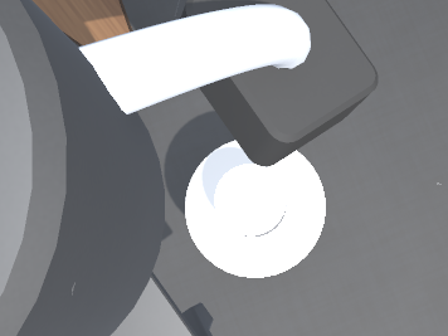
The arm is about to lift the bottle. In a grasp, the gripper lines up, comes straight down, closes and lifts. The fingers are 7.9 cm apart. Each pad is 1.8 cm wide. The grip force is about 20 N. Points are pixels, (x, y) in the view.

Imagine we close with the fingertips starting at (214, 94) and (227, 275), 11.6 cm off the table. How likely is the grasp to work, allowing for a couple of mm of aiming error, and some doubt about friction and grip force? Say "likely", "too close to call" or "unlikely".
too close to call
